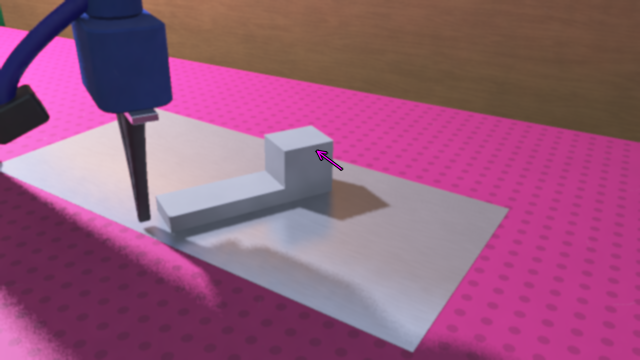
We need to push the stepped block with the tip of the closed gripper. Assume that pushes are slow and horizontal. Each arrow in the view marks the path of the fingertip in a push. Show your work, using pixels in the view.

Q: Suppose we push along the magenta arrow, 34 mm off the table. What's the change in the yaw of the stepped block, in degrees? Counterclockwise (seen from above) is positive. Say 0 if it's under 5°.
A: Center of mass: (270, 176)
Path: (341, 169) to (317, 151)
Looking along the push, its line passes 54 mm right of the center of mass.
Pushing on the right turns it counterclockwise.
Answer: 18
